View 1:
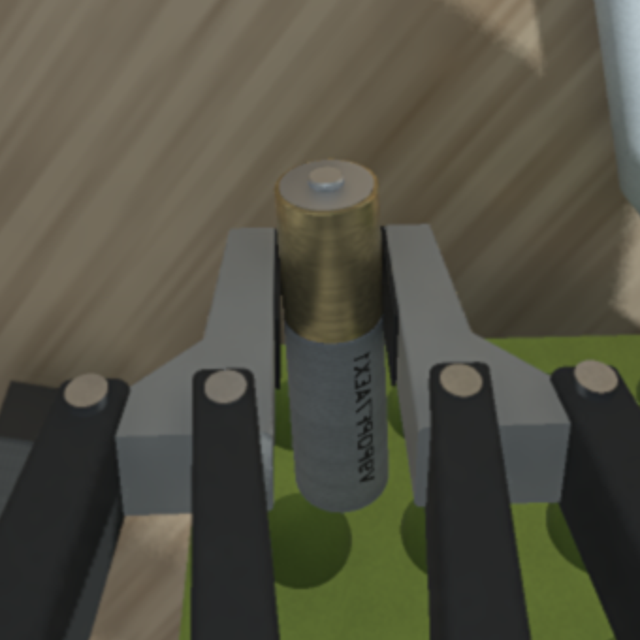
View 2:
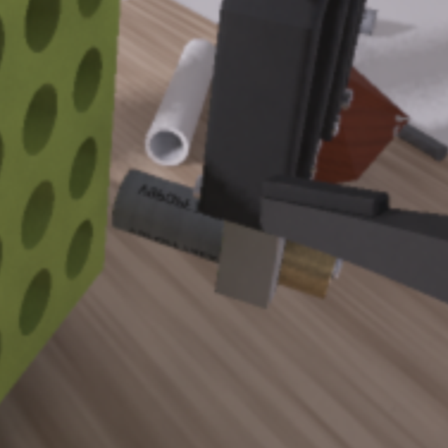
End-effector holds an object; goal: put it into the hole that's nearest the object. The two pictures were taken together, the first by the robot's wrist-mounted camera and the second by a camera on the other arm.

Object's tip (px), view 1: (342, 473)
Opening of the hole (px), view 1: (302, 538)
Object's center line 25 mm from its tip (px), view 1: (334, 336)
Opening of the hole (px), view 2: (83, 168)
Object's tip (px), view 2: (122, 197)
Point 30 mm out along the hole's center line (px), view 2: (201, 200)
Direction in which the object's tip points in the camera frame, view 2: [-0.93, -0.28, 0.24]
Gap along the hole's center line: 12.8 mm
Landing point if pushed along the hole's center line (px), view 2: (72, 183)
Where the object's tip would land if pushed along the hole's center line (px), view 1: (341, 531)
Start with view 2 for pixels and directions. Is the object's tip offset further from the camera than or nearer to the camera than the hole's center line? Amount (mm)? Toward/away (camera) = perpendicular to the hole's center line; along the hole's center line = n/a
4.7 mm nearer
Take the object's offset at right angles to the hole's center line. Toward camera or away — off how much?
4.7 mm toward the camera.
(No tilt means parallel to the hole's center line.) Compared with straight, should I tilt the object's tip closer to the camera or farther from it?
Farther from the camera.
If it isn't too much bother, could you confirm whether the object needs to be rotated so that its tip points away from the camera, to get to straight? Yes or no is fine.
Yes
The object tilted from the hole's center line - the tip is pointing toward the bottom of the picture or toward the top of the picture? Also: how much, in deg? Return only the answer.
3 degrees up
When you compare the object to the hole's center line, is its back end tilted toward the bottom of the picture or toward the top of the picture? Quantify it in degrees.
3 degrees down
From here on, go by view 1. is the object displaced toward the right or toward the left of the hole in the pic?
toward the right
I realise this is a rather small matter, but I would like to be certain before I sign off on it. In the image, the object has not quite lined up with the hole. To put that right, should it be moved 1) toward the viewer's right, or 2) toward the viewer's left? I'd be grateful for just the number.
2
